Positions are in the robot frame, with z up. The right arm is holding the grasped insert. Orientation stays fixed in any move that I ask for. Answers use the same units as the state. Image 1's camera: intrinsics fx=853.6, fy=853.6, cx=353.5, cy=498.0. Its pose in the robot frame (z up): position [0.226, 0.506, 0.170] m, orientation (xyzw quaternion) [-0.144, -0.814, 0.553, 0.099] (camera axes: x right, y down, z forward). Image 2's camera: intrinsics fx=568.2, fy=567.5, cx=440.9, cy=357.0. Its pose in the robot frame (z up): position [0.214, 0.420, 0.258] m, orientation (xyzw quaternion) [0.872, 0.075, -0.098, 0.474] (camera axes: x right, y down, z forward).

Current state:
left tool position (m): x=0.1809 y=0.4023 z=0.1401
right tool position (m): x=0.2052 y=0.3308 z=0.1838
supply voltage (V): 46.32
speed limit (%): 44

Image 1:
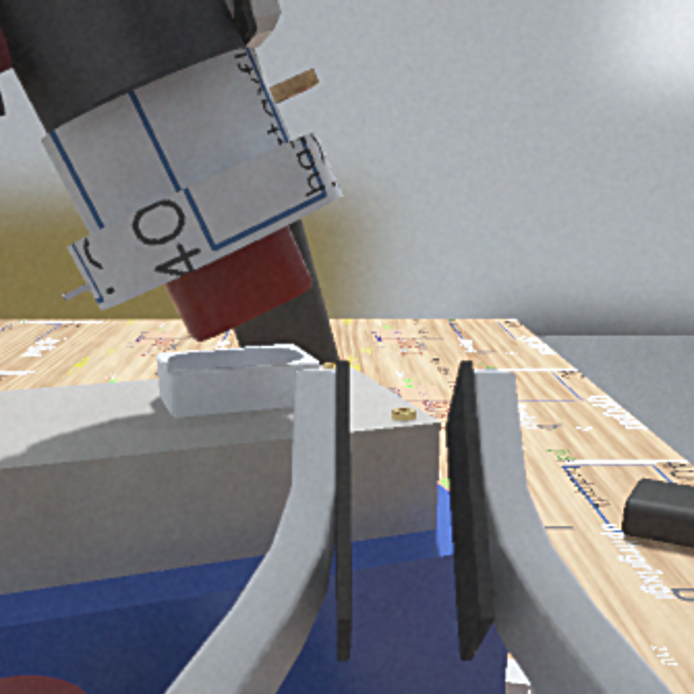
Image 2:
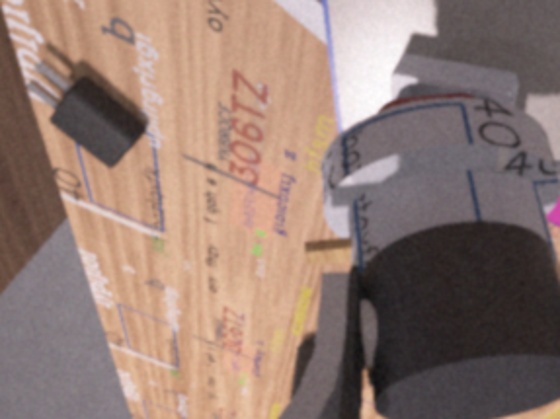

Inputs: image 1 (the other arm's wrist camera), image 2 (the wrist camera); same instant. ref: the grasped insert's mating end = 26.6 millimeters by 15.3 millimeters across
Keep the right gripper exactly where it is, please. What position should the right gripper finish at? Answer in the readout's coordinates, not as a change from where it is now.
x=0.2052 y=0.3308 z=0.1838

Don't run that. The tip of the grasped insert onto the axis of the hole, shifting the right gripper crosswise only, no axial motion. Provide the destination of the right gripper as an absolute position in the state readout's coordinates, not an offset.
x=0.2079 y=0.3253 z=0.1838
